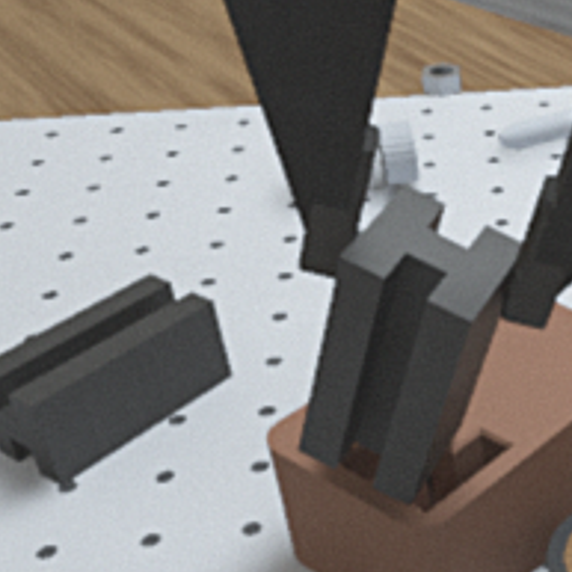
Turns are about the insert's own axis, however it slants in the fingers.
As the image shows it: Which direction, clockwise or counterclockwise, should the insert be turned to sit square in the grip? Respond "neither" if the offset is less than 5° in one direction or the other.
counterclockwise
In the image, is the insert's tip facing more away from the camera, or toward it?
away
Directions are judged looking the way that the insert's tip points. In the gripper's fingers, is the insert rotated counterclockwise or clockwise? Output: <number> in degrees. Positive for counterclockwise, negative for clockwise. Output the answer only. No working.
-18.6
